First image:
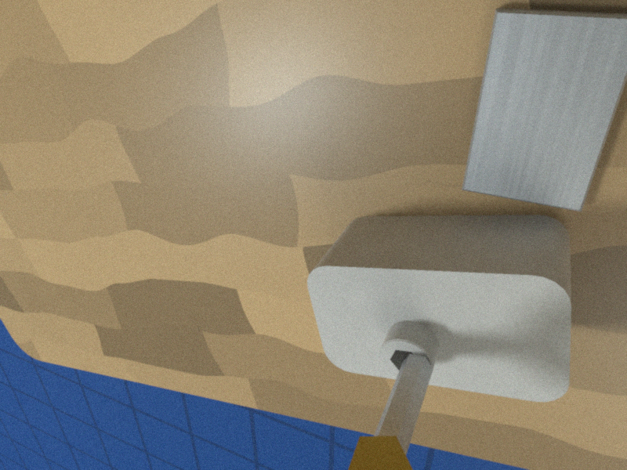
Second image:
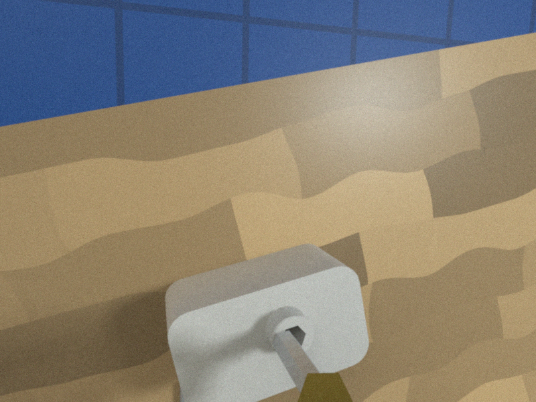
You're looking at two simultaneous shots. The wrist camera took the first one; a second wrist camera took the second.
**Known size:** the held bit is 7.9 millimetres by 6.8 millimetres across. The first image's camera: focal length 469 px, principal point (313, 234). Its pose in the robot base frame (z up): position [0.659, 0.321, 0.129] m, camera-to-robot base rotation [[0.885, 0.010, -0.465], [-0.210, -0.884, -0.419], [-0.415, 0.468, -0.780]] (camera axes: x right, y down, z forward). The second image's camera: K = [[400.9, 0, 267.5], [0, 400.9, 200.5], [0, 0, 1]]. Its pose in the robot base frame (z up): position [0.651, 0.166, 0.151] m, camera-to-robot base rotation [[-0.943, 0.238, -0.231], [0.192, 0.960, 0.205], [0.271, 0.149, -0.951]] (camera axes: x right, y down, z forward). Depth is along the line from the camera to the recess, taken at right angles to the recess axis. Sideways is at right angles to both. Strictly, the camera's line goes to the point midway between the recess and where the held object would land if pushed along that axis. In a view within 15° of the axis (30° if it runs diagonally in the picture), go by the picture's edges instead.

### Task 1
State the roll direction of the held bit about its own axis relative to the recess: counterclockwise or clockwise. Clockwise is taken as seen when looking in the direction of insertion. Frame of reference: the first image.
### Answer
Clockwise
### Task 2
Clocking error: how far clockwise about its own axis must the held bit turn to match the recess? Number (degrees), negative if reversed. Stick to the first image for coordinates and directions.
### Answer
-5
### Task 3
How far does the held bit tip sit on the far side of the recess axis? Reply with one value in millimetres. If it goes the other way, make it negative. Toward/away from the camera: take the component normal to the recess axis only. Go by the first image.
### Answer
-1.2
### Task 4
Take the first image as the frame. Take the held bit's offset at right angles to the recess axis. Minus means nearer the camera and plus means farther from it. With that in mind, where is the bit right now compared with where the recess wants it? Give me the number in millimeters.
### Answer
-1.2 mm
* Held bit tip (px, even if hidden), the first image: (418, 364)
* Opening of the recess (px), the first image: (405, 361)
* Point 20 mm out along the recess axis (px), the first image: (382, 421)
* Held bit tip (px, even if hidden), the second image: (283, 341)
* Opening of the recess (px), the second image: (293, 337)
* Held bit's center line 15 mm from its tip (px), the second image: (300, 367)
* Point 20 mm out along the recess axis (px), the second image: (318, 372)
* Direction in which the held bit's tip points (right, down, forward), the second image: [-0.27, -0.15, 0.95]
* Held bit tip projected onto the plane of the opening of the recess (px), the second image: (283, 340)
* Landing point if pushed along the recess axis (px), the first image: (418, 363)
